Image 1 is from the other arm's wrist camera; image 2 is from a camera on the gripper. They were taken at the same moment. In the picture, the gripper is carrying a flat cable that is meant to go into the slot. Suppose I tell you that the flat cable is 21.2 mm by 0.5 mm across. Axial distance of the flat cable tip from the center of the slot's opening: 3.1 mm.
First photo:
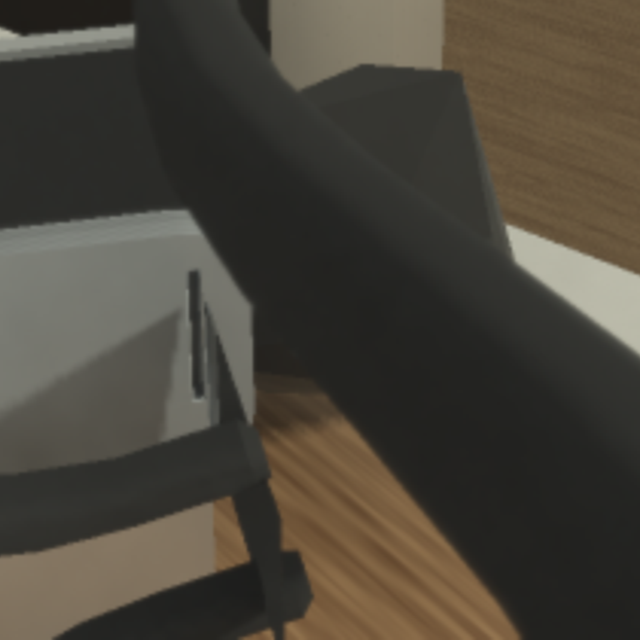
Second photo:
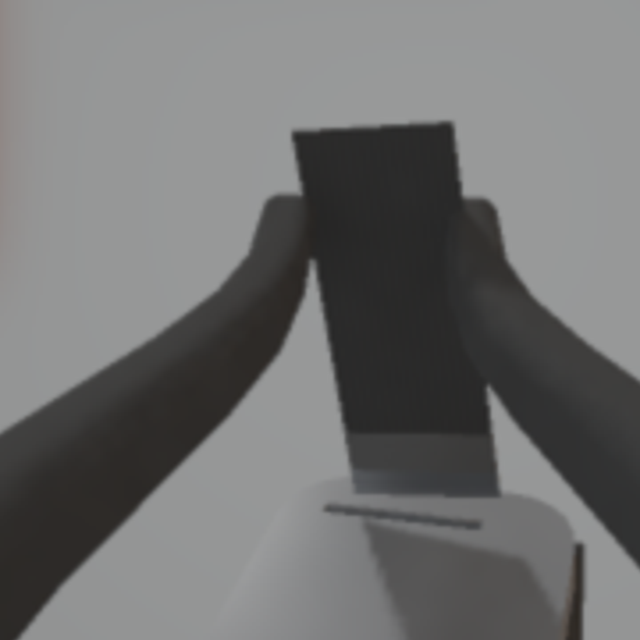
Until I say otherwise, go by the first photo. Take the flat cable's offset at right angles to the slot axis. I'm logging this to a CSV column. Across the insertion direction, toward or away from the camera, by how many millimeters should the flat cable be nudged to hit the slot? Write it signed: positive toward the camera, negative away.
3.5
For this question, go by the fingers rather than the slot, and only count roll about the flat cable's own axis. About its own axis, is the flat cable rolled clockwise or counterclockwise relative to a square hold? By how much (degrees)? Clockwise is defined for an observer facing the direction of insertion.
Clockwise, 15 deg
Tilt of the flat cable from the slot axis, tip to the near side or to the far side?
Far side
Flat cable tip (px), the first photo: (208, 367)
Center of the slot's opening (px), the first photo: (196, 336)
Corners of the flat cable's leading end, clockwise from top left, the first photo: (204, 304), (207, 304), (213, 428), (209, 428)
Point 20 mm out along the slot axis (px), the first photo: (220, 421)
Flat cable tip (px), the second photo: (426, 495)
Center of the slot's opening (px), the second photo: (402, 516)
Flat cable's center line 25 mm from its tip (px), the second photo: (402, 335)
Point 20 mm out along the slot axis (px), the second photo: (396, 391)
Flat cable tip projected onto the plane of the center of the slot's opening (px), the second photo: (427, 513)
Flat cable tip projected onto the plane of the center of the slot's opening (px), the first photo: (205, 354)
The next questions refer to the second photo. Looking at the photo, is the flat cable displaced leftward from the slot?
No
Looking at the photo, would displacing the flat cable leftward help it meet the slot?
Yes
